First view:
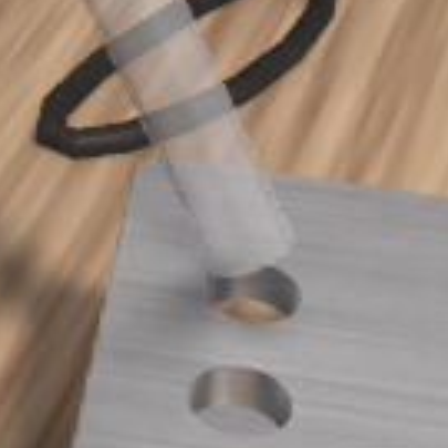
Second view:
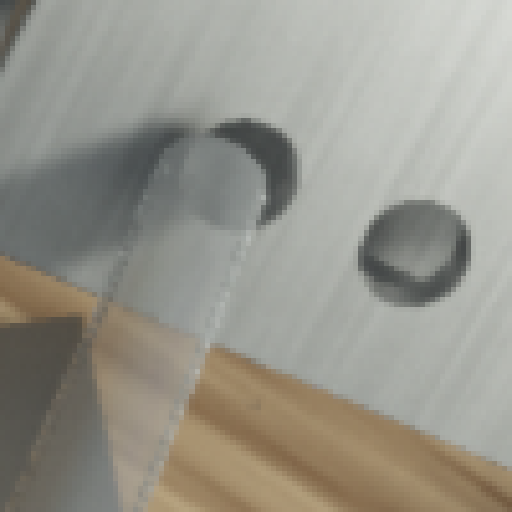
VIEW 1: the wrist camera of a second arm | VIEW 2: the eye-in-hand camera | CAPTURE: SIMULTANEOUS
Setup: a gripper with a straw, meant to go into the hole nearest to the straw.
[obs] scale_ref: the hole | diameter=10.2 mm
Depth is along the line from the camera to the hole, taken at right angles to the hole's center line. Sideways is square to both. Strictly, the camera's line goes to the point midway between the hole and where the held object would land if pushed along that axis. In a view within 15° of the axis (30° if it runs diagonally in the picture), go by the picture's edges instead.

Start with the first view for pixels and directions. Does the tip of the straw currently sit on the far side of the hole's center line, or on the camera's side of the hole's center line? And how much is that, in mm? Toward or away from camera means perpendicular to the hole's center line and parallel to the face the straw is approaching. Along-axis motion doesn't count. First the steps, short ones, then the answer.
The first view: leading end at (252, 254), hole at (252, 291)
The second view: leading end at (213, 178), hole at (241, 176)
Let g be the gap along the axis, d the offset away from the first view's camera, and s the offset to the right in the first view
s ≈ -0.5 mm
In the first view it looks 3.9 mm out along the axis: 0.79 g + 0.61 d = 3.9
In the second view it looks -0.8 mm out along the axis: 0.37 g - 0.71 d - 0.59 s = -0.8
Solving: g = 2.7 mm, d = 2.9 mm
Answer: 2.9 mm to the far side
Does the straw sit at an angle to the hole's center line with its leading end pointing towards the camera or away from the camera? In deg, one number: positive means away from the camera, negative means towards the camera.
-11
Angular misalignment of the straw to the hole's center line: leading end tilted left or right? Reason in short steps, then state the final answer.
Leading end at (252, 254)
20 mm back along its center line: (175, 87)
If it were straight, that would be at (275, 93)
The difference has a component of 101.1 px left
At about 9.95 px/mm, that's 101.1 / 9.95 = 10.2 mm
Its tail end leans asin(10.2 / 20) = 31° that way, so its leading end points right
Answer: Right
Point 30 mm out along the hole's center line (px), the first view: (287, 45)
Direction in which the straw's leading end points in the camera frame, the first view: [0.43, 0.87, 0.23]
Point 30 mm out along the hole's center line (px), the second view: (302, 319)
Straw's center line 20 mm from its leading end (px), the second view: (143, 348)
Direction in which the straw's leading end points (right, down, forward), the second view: [0.37, -0.68, 0.63]
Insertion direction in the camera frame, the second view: [0.01, -0.38, 0.93]
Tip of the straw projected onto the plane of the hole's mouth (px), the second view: (208, 167)
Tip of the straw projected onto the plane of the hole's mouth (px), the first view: (249, 274)
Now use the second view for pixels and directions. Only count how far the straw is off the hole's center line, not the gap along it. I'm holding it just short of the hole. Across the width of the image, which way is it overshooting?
To the left.
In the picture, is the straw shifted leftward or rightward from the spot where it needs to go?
It's shifted leftward.
